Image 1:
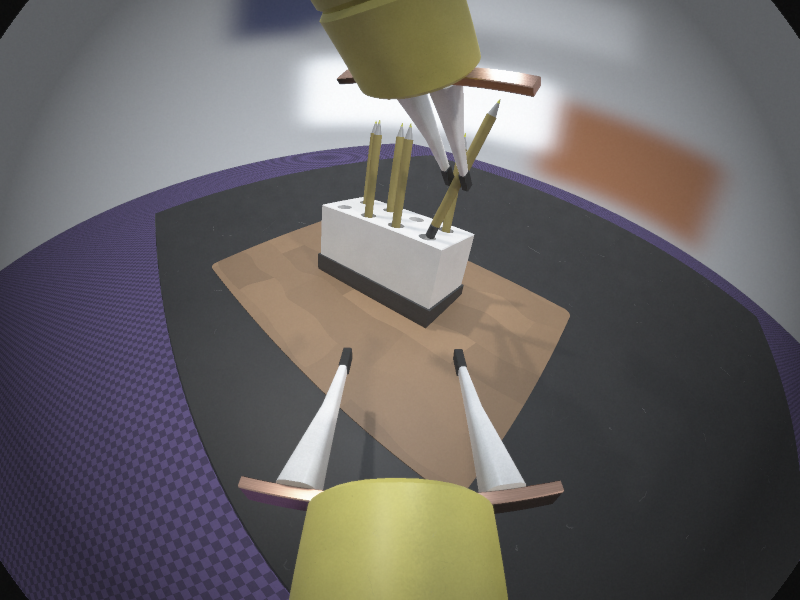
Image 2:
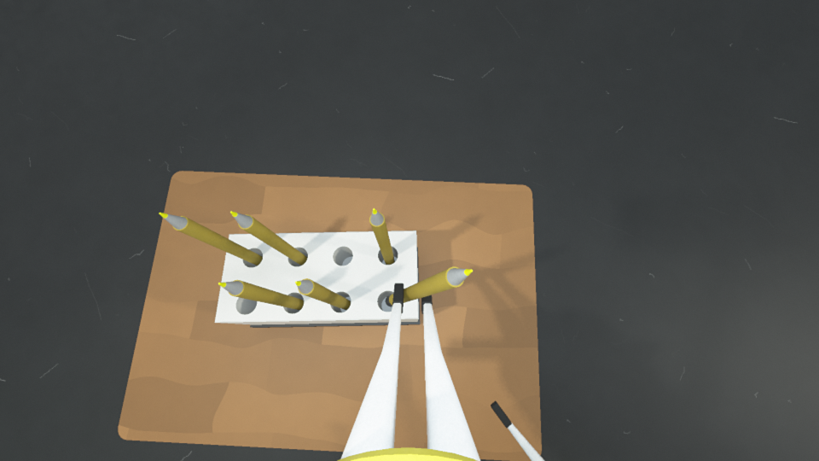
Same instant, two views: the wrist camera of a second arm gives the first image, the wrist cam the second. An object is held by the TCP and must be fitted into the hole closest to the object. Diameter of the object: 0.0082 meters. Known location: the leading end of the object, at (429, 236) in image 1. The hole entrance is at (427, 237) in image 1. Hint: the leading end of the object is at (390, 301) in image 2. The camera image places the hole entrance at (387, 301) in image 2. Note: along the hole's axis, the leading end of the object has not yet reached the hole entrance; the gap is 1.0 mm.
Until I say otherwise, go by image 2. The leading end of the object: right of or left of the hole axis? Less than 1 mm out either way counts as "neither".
right
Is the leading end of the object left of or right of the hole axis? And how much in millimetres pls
2.0 mm right
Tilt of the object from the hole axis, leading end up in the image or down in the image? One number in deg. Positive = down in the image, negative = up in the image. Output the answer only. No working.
-1
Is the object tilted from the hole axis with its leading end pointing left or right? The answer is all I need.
left
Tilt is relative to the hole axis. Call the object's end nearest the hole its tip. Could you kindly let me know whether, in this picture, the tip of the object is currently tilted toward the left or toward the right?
The tip is tilted toward the left.
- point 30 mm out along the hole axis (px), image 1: (433, 204)
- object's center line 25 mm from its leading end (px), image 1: (441, 213)
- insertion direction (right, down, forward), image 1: [-0.14, 0.83, 0.54]
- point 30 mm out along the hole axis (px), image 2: (384, 296)
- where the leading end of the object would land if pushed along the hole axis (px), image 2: (390, 301)
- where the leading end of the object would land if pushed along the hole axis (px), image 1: (429, 237)
